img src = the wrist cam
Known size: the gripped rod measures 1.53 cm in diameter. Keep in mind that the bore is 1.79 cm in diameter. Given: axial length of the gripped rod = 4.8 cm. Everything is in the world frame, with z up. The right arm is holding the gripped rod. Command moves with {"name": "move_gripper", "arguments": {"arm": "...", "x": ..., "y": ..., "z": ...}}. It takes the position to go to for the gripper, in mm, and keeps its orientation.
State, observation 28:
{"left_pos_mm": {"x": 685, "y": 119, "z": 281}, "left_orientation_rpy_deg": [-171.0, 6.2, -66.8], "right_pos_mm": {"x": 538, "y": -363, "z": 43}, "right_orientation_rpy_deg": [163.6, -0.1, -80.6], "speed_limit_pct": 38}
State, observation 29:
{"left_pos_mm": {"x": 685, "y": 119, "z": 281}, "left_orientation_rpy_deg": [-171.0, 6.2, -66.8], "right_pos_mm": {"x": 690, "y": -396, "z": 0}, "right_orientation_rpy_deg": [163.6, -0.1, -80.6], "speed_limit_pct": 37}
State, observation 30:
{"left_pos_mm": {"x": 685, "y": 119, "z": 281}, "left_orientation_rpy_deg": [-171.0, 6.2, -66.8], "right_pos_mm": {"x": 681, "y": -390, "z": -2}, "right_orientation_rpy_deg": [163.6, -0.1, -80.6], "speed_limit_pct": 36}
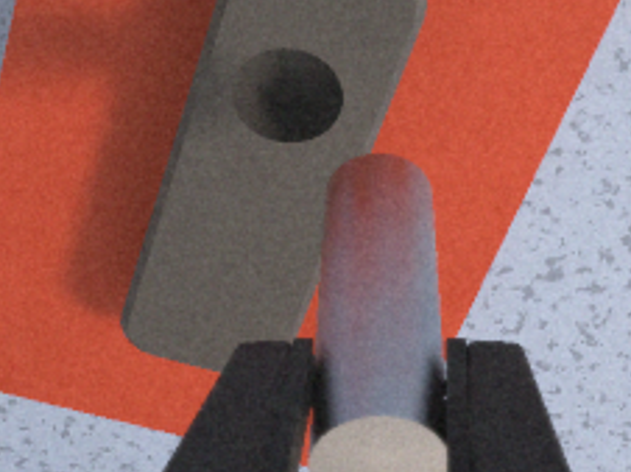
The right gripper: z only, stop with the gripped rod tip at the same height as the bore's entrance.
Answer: {"name": "move_gripper", "arguments": {"arm": "right", "x": 681, "y": -390, "z": -29}}
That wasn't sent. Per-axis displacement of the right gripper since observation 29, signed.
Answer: {"x": -9, "y": 6, "z": -2}
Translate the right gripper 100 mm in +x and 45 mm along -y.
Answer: {"name": "move_gripper", "arguments": {"arm": "right", "x": 781, "y": -435, "z": -2}}
